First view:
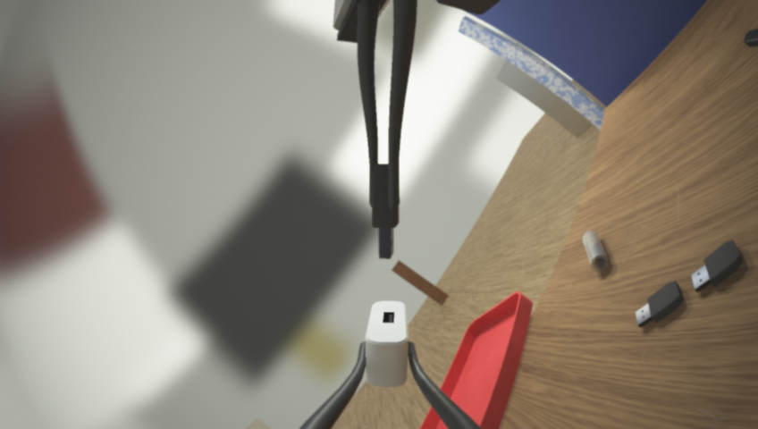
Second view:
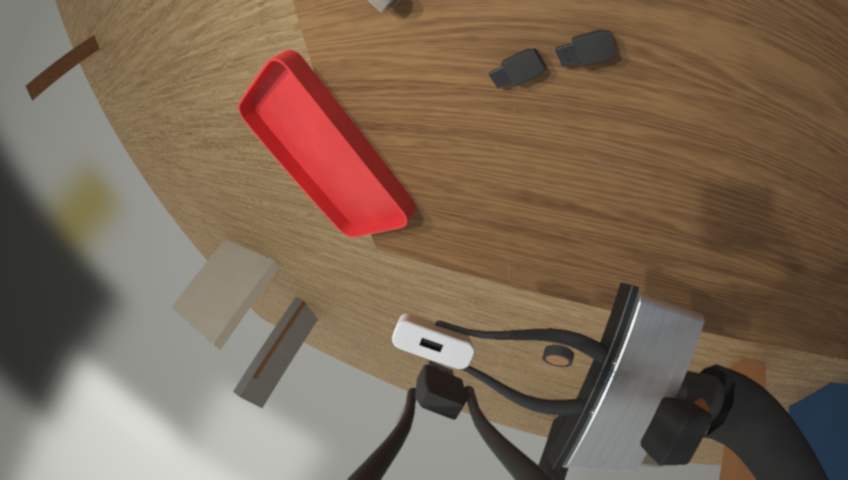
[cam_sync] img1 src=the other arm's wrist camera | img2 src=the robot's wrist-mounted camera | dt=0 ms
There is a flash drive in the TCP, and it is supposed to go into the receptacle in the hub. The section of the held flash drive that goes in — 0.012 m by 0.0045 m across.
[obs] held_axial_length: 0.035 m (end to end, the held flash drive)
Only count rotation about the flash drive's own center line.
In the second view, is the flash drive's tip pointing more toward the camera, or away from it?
Away

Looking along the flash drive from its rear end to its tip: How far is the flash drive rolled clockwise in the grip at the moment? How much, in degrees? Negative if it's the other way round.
28
